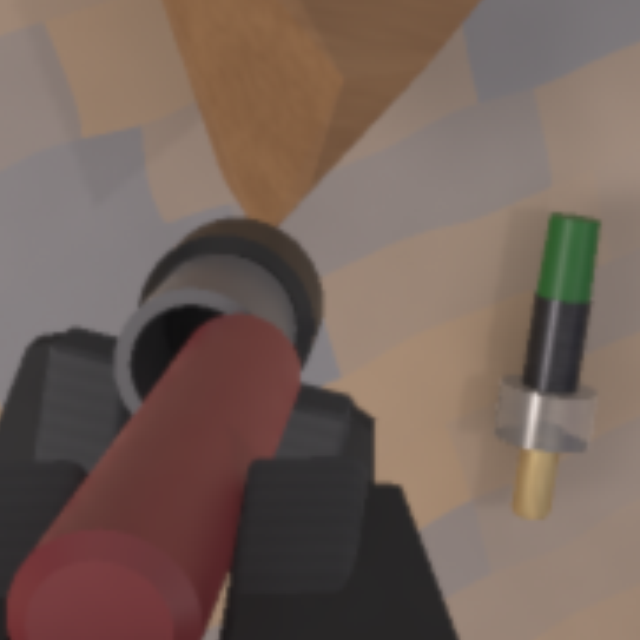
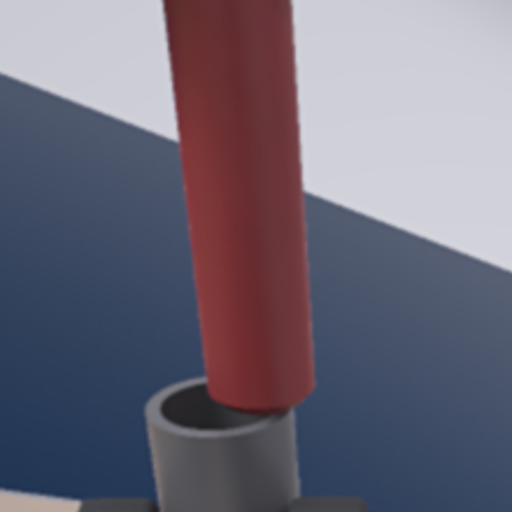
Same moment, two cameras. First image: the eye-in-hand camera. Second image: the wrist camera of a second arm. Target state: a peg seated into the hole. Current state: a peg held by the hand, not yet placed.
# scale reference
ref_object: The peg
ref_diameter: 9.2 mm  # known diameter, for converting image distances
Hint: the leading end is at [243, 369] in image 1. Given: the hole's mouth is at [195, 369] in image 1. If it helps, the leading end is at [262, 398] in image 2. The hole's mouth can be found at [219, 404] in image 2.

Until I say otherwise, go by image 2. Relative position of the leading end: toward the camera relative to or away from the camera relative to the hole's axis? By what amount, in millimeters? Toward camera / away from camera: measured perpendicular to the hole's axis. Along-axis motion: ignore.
away, 0.4 mm
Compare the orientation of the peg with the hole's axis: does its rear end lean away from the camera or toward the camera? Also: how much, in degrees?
0.0 deg
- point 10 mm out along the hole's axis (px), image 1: [175, 398]
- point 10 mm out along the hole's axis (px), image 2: [207, 291]
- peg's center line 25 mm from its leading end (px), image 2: [235, 89]
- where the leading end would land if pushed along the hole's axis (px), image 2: [263, 400]
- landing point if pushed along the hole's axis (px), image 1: [243, 368]
